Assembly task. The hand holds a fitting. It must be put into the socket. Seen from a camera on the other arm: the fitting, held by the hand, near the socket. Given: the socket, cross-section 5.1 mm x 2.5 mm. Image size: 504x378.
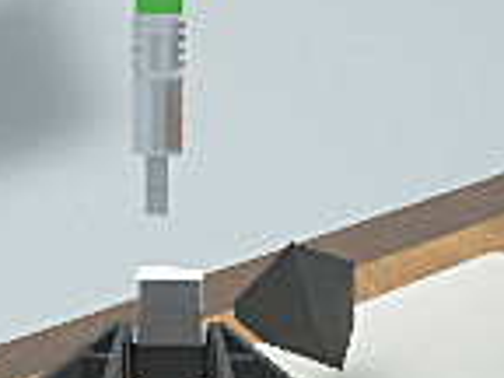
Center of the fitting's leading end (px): [156, 214]
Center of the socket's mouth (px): [170, 273]
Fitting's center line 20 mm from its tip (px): [157, 122]
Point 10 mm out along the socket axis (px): [171, 227]
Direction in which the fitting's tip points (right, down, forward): [-0.01, 0.98, 0.21]
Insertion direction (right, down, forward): [-0.01, 0.98, 0.21]
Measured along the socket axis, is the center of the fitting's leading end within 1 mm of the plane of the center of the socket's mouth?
No
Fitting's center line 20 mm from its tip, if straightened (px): [157, 122]
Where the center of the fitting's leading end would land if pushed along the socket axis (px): [155, 271]
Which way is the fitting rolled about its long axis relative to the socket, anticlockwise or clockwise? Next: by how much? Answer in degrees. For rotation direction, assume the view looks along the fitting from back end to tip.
Hard to tell from this view: probably between 31° clockwise and 41° anticlockwise. A closer look or another angle would help.
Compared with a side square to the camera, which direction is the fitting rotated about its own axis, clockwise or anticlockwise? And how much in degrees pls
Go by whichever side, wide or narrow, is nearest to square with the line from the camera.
Unclear from this view: probably between 13° clockwise and 58° anticlockwise. A closer look or another angle would help.
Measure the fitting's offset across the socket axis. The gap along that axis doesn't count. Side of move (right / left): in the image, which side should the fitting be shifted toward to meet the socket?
Right
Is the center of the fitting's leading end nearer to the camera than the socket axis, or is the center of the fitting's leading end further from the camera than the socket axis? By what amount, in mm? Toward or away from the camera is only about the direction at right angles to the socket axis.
Can't tell exactly from this view: probably between 9.0 mm nearer and 8.0 mm further. A closer look or another angle would help.
